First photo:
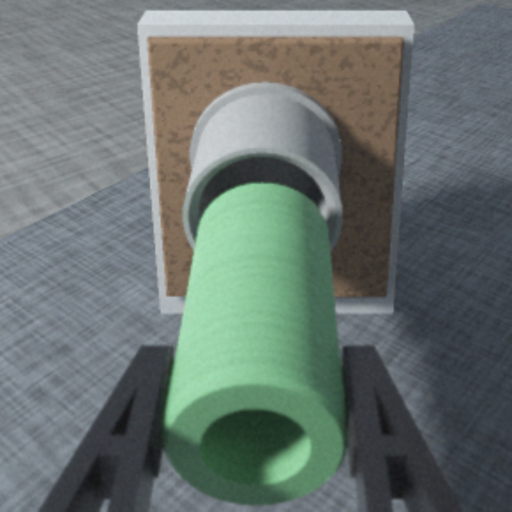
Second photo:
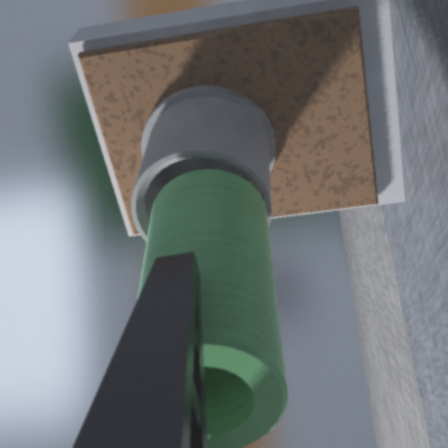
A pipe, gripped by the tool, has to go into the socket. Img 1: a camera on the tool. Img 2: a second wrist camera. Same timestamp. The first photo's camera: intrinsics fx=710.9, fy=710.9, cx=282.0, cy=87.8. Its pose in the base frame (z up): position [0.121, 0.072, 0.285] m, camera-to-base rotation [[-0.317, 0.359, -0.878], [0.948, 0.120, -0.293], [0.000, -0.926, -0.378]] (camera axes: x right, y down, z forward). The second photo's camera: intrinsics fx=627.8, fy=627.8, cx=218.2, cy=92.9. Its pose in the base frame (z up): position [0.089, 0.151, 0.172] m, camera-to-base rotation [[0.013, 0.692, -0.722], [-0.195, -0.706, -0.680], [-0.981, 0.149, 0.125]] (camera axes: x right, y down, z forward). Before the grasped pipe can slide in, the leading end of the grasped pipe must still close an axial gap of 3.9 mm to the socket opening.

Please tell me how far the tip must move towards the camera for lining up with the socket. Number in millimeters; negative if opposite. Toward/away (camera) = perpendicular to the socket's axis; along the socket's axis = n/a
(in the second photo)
-1
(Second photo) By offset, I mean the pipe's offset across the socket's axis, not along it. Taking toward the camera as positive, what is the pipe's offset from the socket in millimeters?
1 mm
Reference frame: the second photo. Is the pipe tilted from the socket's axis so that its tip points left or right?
left
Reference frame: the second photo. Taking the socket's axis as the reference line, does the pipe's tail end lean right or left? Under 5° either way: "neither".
neither
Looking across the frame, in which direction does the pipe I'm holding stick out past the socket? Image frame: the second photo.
To the right.
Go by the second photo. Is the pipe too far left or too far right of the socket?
right
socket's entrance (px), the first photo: (262, 219)
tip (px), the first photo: (263, 238)
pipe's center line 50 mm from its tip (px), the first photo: (255, 442)
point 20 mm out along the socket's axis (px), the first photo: (259, 276)
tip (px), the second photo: (209, 218)
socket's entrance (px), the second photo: (200, 211)
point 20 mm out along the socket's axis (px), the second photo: (194, 266)
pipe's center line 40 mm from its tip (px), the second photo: (206, 350)
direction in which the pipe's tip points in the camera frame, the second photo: [0.00, -0.42, 0.91]
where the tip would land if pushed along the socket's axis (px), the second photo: (210, 209)
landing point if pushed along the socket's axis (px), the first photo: (263, 228)
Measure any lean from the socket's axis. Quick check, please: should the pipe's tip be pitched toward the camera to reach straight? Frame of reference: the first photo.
No
